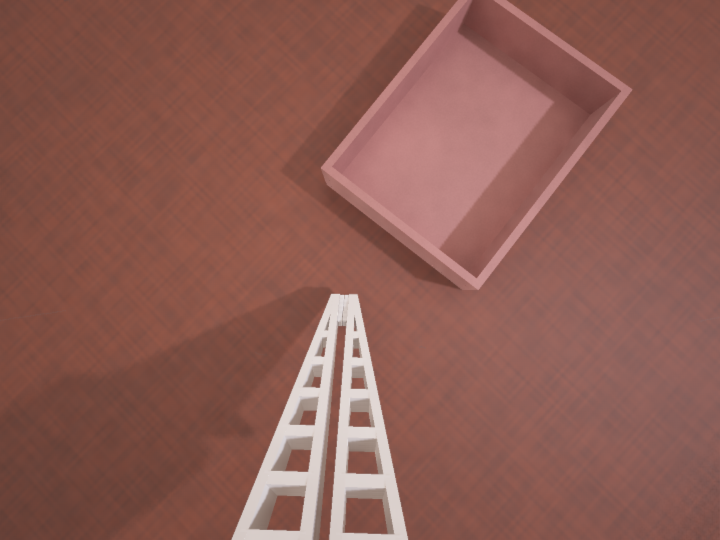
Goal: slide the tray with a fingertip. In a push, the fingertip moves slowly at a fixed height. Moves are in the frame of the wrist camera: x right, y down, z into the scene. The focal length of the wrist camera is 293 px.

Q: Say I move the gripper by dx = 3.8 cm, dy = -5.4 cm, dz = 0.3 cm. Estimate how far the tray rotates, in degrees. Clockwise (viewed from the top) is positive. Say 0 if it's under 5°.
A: 0
